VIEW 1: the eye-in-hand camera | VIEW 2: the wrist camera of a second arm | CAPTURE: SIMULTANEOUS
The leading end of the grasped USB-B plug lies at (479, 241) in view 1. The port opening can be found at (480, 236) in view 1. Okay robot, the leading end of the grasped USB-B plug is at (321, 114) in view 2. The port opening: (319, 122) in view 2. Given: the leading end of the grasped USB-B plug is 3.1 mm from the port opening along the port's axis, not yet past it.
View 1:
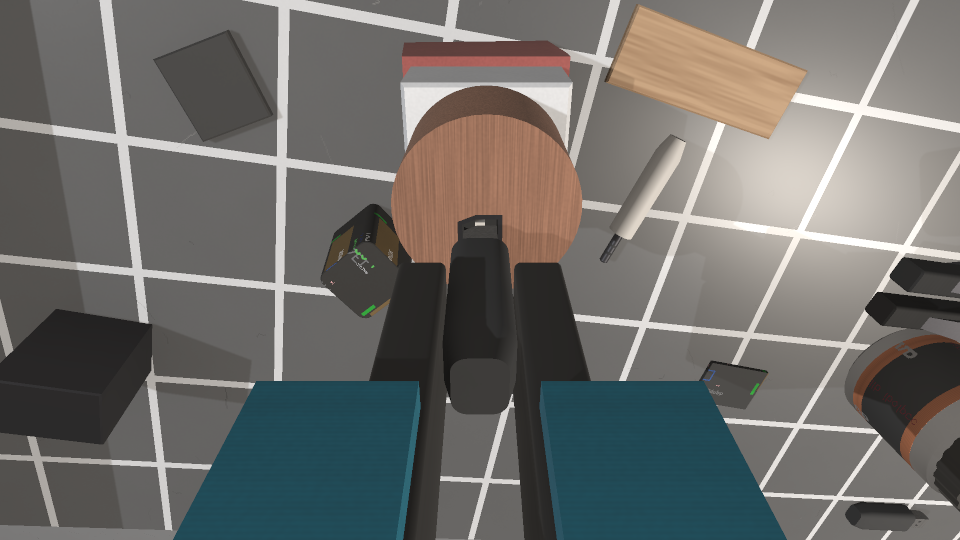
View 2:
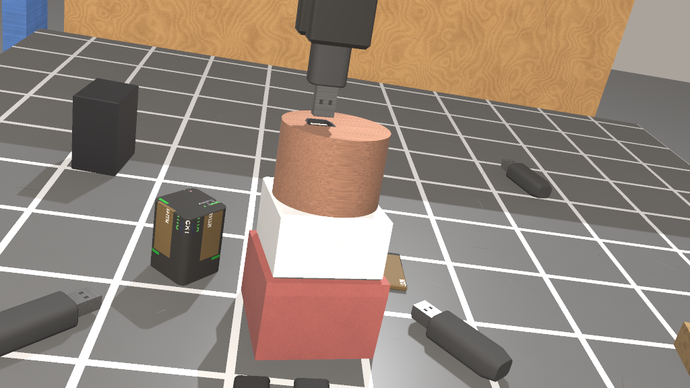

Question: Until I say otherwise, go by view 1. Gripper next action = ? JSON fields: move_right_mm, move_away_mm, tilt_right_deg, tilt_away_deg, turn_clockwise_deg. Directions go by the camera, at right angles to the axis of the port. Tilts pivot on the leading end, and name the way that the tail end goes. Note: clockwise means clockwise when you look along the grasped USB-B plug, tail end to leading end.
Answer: {"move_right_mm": 0.0, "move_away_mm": 0.3, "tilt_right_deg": 0, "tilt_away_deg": 0, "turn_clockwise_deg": 0}
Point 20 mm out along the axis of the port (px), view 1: (479, 281)
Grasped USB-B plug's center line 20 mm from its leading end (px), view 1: (479, 288)
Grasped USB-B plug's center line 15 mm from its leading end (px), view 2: (327, 75)
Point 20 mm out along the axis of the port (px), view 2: (327, 70)
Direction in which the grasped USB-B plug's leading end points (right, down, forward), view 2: [-0.15, 0.93, 0.33]
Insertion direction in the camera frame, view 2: [-0.15, 0.93, 0.32]
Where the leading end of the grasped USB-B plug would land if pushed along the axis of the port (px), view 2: (320, 122)
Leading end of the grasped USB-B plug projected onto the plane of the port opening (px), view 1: (480, 235)
